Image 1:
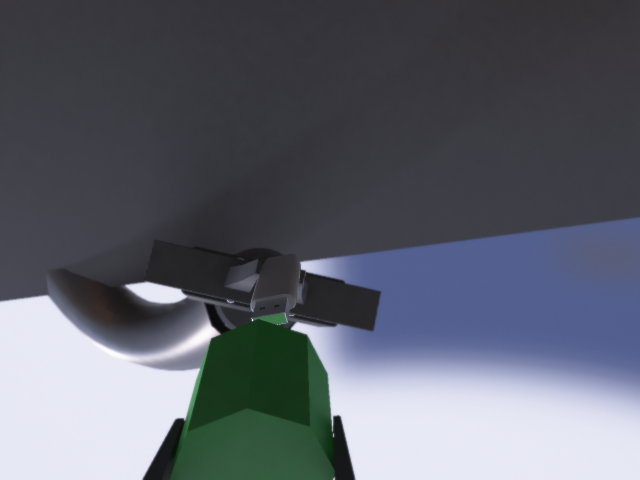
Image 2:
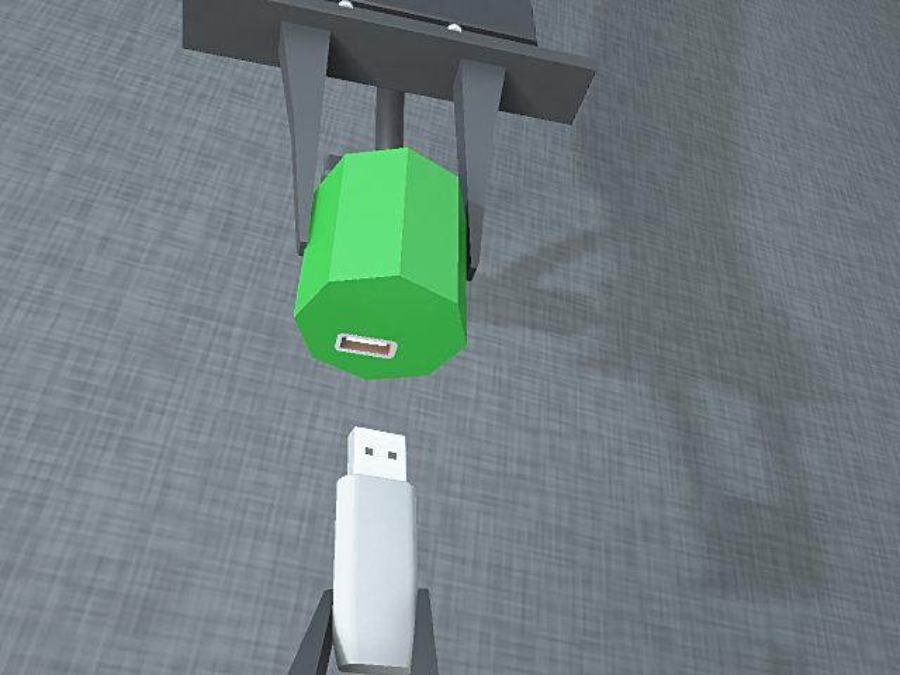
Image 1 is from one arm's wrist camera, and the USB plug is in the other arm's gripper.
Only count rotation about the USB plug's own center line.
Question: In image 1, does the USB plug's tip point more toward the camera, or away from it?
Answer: toward

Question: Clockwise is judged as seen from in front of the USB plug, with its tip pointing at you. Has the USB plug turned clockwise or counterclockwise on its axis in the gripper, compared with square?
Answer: counterclockwise

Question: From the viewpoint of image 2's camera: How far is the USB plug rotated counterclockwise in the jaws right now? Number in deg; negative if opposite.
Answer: -27.2

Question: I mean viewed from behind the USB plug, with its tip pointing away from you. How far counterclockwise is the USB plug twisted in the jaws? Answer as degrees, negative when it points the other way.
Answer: -27.2

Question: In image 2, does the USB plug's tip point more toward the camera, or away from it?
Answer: away
